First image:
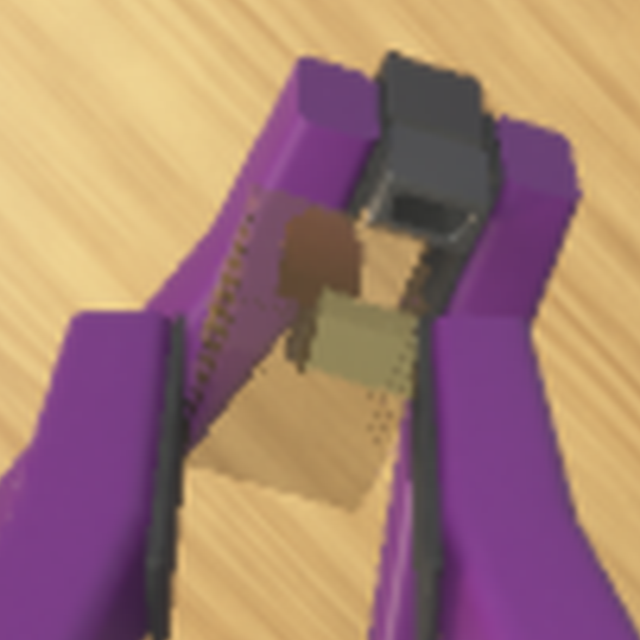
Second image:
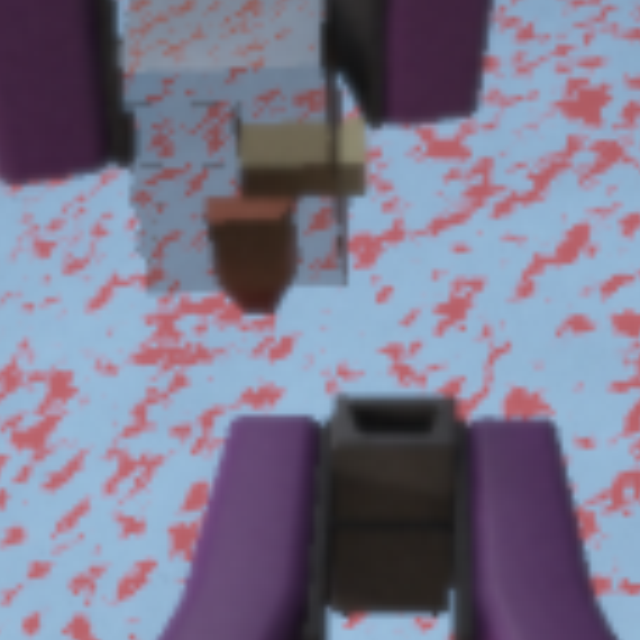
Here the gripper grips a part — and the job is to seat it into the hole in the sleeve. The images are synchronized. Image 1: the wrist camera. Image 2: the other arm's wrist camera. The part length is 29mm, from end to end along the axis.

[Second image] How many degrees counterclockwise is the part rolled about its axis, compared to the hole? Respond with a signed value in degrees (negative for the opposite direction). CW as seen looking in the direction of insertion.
+1
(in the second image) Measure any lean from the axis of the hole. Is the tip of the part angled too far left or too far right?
Too far right
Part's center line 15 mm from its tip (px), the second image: (242, 171)
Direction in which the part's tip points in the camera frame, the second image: [-0.02, 0.79, 0.61]
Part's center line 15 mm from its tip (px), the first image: (311, 320)
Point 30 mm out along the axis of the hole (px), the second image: (400, 144)
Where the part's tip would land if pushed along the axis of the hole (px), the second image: (263, 390)
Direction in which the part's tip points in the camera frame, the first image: [-0.01, -0.53, 0.85]
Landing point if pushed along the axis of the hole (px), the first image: (327, 157)
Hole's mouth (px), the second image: (394, 418)
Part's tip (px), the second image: (260, 310)
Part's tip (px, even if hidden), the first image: (325, 217)
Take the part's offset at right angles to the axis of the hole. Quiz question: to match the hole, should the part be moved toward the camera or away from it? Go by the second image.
Toward it
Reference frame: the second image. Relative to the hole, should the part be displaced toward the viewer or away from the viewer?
Toward the viewer
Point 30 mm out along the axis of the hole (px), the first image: (437, 429)
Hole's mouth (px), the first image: (428, 217)
